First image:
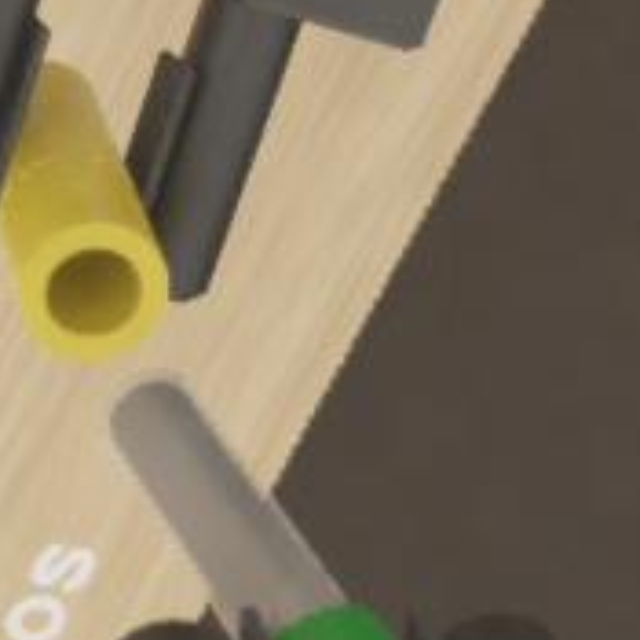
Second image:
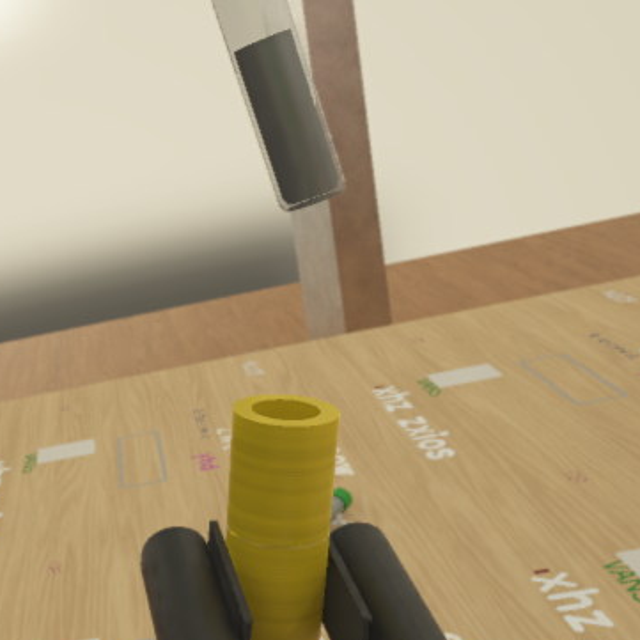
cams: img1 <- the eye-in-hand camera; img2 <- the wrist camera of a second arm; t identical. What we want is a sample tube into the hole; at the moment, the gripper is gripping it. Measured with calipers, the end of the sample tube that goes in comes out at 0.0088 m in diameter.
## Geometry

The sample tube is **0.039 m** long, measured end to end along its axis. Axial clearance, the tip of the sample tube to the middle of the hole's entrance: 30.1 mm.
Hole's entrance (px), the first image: (93, 293)
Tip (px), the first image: (141, 405)
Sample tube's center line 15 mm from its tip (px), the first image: (219, 518)
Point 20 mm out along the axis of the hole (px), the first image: (122, 384)
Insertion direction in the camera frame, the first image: [-0.02, -0.48, 0.88]
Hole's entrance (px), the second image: (285, 409)
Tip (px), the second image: (314, 201)
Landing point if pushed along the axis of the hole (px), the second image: (298, 416)
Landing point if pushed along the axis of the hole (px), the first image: (94, 263)

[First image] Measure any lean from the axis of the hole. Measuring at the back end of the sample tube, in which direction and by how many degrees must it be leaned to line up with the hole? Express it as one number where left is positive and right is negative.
+12.1°

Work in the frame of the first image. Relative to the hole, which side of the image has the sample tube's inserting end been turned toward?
Left

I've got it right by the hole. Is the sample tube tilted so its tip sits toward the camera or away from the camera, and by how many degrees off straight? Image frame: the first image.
Tip toward the camera, 17.9°

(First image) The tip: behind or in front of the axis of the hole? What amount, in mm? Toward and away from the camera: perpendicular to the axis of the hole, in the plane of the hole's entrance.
3.0 mm in front

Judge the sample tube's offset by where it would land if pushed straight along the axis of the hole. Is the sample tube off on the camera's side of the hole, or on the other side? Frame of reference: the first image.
the camera's side

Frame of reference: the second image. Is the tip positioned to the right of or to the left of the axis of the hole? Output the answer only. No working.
Right

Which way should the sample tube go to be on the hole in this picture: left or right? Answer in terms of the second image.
left

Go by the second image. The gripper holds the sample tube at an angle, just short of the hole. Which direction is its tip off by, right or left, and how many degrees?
Right, 21.5 degrees

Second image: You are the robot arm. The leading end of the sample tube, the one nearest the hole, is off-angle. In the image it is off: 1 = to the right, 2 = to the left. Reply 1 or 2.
1

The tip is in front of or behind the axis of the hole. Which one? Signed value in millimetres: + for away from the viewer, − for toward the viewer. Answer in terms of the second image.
-2.6

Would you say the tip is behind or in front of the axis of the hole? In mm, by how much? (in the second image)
2.6 mm in front
